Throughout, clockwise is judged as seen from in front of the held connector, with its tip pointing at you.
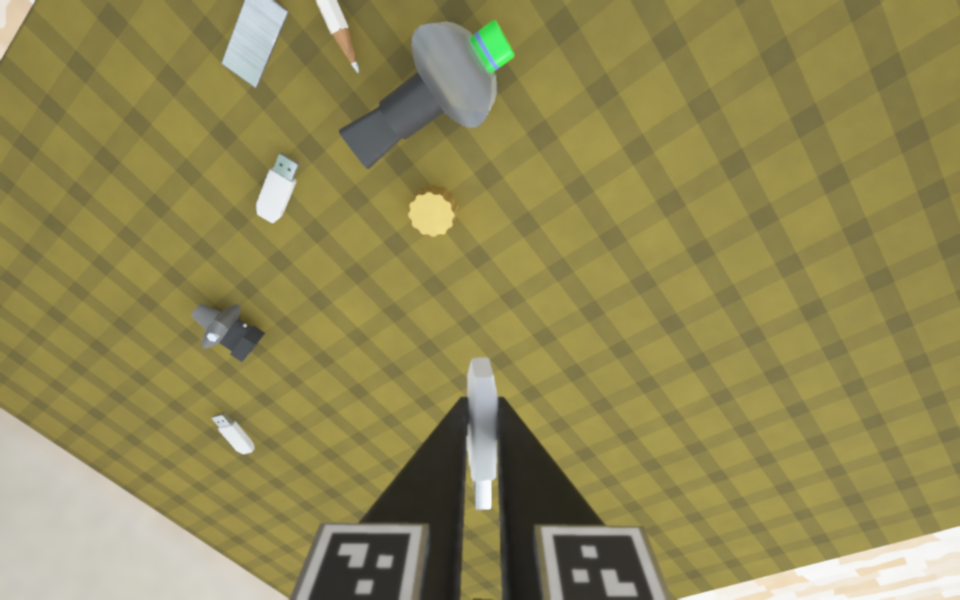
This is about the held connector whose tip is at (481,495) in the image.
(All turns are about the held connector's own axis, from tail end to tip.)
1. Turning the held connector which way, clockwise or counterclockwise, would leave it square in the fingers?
counterclockwise
